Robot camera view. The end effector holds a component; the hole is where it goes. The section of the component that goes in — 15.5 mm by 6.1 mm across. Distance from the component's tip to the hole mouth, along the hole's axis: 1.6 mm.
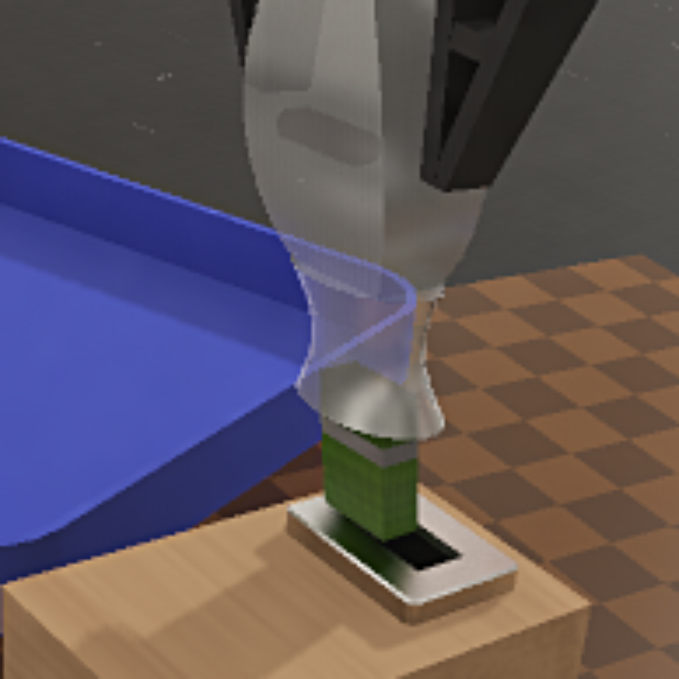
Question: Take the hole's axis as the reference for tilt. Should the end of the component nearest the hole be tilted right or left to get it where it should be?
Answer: left
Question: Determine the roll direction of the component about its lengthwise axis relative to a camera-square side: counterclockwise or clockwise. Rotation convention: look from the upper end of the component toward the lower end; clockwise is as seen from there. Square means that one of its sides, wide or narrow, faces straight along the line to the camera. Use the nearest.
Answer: counterclockwise
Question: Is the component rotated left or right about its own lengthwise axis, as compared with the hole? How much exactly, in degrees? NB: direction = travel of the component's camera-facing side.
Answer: left, 4°
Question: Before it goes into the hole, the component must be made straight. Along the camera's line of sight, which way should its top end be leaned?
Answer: Toward the camera
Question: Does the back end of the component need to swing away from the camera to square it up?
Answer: No
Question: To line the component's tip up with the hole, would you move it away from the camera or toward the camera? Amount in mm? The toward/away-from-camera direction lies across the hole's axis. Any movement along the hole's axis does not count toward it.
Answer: toward, 1.5 mm
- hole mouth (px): [402, 535]
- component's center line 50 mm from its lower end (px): [363, 168]
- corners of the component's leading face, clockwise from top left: [326, 503], [359, 493], [416, 529], [383, 540]
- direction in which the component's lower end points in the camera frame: [-0.01, 0.83, 0.56]
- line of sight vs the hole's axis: 60°
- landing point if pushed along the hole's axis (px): [370, 526]
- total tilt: 8°
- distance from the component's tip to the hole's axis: 5.0 mm
